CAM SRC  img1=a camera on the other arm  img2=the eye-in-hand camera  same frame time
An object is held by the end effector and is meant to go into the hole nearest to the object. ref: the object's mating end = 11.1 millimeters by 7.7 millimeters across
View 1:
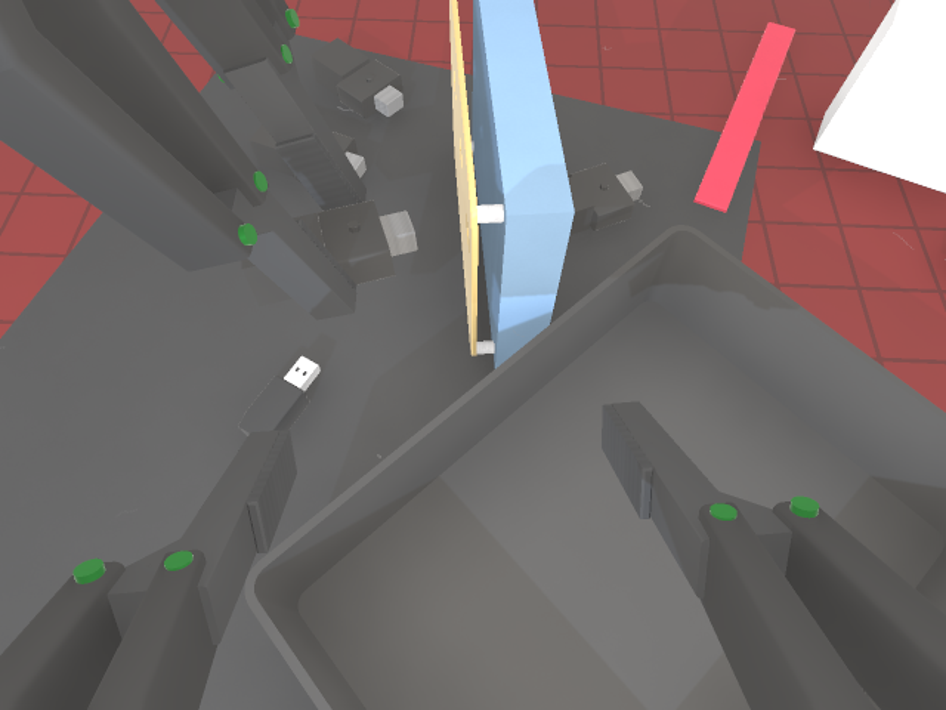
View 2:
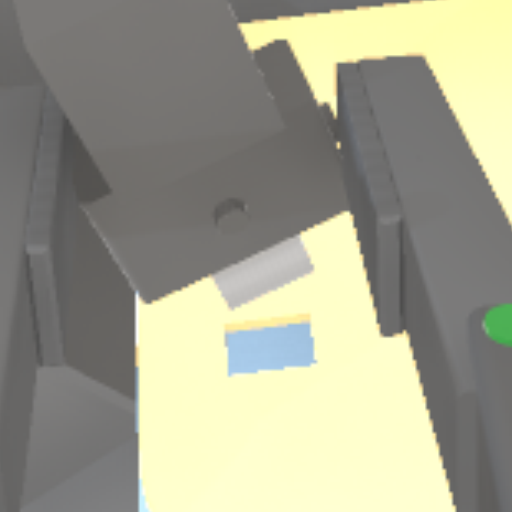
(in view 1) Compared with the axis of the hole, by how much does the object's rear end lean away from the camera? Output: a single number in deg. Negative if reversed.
-8.4
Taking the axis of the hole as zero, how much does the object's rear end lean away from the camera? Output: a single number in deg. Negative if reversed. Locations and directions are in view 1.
-8.4
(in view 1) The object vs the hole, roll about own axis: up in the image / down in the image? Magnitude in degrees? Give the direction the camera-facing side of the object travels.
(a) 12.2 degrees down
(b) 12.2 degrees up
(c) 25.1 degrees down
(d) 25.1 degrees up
b
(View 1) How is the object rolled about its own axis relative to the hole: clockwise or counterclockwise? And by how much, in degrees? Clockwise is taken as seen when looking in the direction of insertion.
12.2 degrees counterclockwise
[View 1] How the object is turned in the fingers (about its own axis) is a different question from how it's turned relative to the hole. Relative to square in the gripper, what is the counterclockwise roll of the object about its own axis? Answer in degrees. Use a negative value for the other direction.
12.3
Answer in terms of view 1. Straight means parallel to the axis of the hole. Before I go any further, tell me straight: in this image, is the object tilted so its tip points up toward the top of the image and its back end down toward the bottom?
Yes
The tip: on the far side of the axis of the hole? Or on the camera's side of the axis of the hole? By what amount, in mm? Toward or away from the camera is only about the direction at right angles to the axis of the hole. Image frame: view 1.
1.0 mm to the camera's side
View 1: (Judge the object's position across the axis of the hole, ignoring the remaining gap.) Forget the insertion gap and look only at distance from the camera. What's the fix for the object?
Move it away from the camera.
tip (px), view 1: [412, 230]
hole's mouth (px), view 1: [467, 233]
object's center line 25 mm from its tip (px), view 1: [335, 248]
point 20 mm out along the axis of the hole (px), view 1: [405, 236]
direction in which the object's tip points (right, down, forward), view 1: [0.96, -0.26, 0.14]
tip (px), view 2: [264, 268]
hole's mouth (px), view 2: [269, 344]
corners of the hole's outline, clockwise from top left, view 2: [223, 323], [309, 312], [316, 364], [227, 376]
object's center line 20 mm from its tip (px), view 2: [209, 163]
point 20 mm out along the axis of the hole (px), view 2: [254, 244]
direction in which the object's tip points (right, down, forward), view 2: [0.31, 0.73, 0.61]
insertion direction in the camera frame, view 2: [0.09, 0.78, 0.62]
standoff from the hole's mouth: 17.7 mm
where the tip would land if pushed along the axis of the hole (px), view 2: [277, 356]
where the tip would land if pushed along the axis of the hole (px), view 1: [467, 227]
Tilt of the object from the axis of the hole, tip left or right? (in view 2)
right
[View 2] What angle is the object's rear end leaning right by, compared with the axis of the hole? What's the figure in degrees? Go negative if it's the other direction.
-12.8
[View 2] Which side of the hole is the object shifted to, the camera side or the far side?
The camera side, 2.0 mm.
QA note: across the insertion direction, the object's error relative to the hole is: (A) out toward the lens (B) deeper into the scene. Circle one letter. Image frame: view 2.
A
